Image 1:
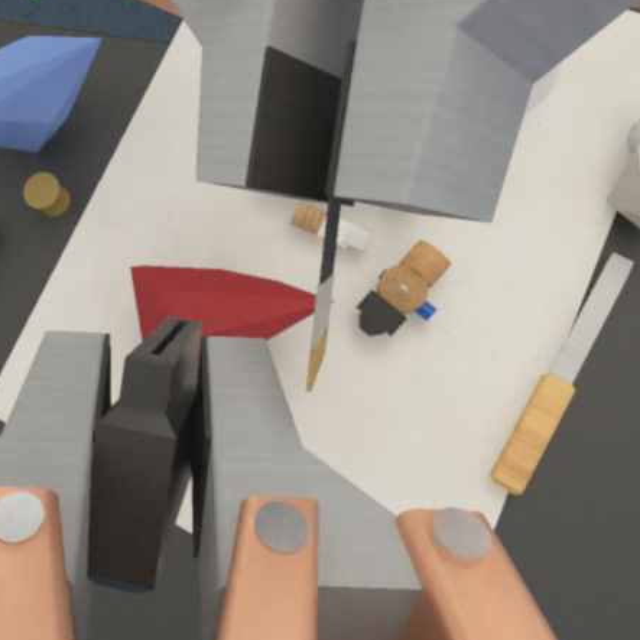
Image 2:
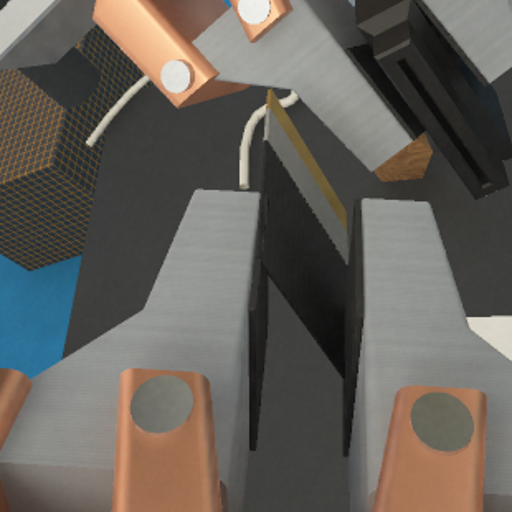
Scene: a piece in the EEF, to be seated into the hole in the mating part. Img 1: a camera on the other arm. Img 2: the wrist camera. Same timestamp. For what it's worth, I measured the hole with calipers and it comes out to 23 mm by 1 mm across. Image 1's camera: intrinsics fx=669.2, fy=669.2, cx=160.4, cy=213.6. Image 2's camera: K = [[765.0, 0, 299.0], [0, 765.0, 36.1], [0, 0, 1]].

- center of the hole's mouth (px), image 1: [170, 335]
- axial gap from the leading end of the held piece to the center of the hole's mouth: 0.2 mm
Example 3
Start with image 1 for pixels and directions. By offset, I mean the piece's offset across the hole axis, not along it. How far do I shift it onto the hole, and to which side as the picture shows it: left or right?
16.9 mm to the left
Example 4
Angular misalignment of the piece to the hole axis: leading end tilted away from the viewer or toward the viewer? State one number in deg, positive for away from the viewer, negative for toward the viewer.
-0.7
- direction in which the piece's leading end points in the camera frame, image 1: [-0.11, 0.99, 0.00]
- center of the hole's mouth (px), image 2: [445, 126]
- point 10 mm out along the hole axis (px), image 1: [182, 252]
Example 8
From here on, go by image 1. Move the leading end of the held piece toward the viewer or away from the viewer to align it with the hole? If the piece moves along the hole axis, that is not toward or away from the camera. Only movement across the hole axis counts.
away
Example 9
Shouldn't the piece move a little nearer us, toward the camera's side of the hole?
No
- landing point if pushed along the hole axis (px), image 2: [308, 152]
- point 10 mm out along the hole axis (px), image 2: [455, 180]
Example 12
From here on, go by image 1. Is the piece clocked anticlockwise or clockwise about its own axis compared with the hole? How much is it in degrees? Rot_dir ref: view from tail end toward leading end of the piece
clockwise, 7.5°
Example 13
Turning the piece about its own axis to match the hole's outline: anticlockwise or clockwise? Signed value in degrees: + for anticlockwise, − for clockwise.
+7.5
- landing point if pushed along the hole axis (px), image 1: [316, 371]
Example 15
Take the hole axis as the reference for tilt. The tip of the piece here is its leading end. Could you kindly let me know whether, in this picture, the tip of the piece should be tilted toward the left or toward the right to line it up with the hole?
The tip should be tilted toward the left.
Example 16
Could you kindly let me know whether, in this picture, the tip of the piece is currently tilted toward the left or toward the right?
The tip is tilted toward the right.
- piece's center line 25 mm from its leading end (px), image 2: [308, 311]
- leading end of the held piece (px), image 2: [308, 153]
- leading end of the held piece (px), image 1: [317, 368]
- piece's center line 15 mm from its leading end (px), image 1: [332, 231]
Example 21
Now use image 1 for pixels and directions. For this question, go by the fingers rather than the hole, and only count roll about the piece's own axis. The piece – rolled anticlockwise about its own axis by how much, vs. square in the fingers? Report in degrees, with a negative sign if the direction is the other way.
+27.5
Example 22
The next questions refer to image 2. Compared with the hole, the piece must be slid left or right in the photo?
Right
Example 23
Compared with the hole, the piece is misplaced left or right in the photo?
Left
